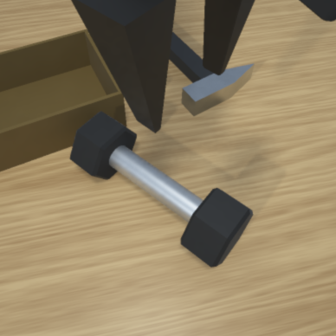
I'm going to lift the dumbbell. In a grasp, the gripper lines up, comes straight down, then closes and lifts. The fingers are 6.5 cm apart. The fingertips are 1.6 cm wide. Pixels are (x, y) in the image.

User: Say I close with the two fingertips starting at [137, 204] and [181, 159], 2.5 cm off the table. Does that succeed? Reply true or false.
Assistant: true
